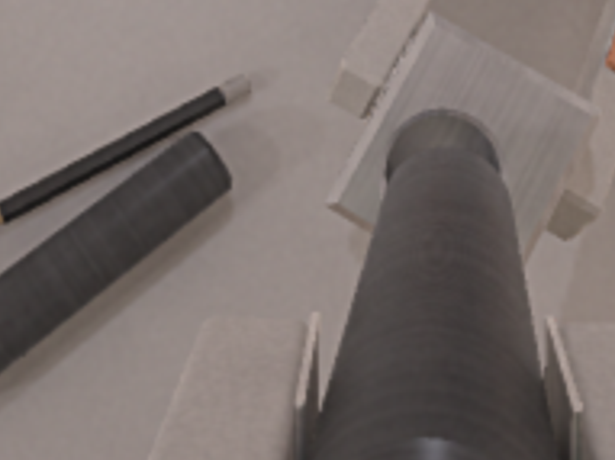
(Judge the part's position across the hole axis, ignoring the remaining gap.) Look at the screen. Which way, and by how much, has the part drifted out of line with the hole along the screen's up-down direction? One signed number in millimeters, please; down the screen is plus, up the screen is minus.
+2 mm

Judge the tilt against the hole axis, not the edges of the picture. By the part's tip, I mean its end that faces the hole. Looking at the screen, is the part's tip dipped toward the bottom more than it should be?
No

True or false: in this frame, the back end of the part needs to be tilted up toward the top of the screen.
True

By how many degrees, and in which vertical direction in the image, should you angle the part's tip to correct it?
6° down

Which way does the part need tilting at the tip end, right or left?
Left
